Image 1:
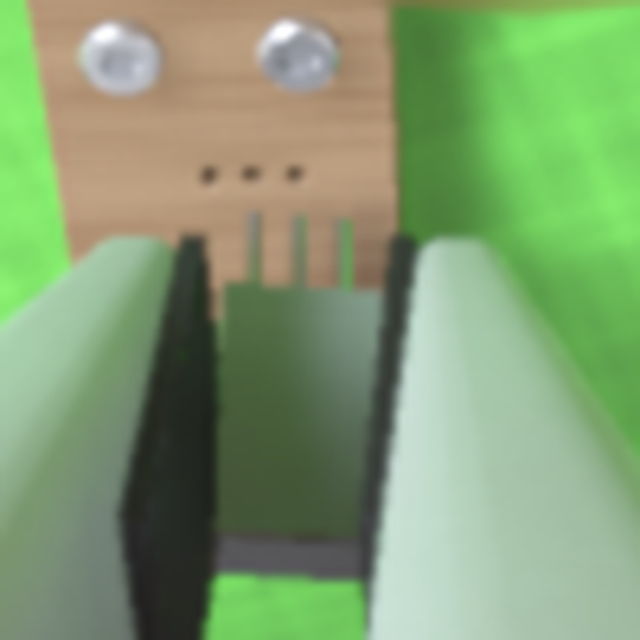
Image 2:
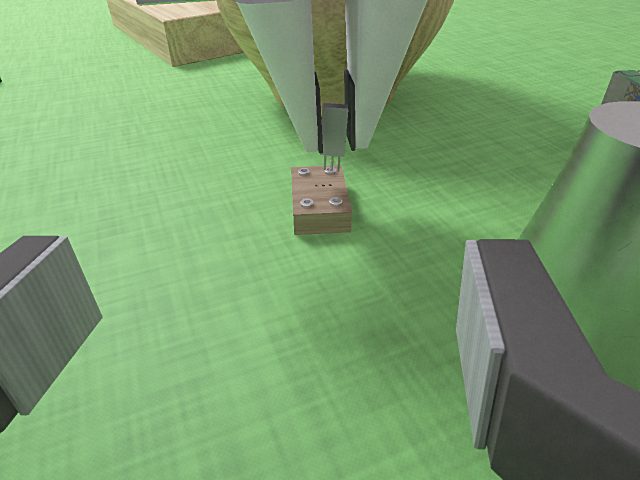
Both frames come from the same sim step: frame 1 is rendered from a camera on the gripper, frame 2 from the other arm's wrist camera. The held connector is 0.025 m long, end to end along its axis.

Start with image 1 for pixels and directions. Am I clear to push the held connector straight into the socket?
Not yet. Tilt the held connector's tail end 3.0° left and 3.5° closer to the camera, pivoting on its leading end. Twist it 9.9° counterclockwise, as seen from its tail end. Move the held connector 2.8 mm left and 1.5 mm farther from the camera. Then slide it straight in.
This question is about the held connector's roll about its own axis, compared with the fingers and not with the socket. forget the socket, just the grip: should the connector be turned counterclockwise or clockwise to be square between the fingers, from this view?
counterclockwise
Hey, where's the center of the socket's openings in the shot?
(254, 177)
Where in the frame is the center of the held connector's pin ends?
(299, 219)
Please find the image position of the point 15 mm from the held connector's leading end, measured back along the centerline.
(298, 410)
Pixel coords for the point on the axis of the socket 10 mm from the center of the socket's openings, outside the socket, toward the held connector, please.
(243, 285)
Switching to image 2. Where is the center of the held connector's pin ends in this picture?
(331, 170)
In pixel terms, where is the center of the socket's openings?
(323, 185)
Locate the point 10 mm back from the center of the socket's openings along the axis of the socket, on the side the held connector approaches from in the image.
(323, 161)
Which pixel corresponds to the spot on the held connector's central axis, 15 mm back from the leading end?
(333, 133)
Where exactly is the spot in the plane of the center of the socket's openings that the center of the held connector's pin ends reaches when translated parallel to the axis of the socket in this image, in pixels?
(331, 183)
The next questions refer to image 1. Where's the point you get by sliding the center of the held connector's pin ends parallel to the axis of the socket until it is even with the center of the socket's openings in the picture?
(303, 161)
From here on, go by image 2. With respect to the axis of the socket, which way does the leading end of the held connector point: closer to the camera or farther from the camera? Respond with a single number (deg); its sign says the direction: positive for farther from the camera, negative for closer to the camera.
3.6
